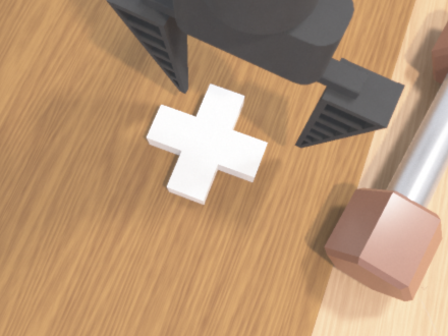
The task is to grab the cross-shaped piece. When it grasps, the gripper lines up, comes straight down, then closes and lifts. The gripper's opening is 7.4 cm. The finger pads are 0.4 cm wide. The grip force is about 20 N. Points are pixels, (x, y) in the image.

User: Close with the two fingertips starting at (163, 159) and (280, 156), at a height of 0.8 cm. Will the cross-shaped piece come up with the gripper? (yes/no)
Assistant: yes
